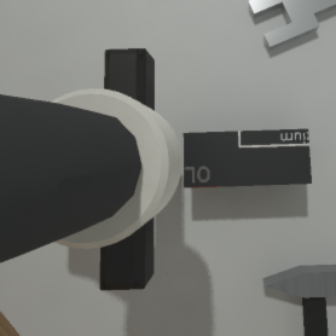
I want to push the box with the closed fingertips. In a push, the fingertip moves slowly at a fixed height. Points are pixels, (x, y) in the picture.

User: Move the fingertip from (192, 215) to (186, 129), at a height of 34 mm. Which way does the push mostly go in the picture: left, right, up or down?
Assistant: up

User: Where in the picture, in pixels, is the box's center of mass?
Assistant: (245, 157)

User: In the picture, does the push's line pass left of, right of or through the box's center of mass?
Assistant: Left of it

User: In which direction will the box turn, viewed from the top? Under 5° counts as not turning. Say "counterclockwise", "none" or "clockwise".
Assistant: clockwise
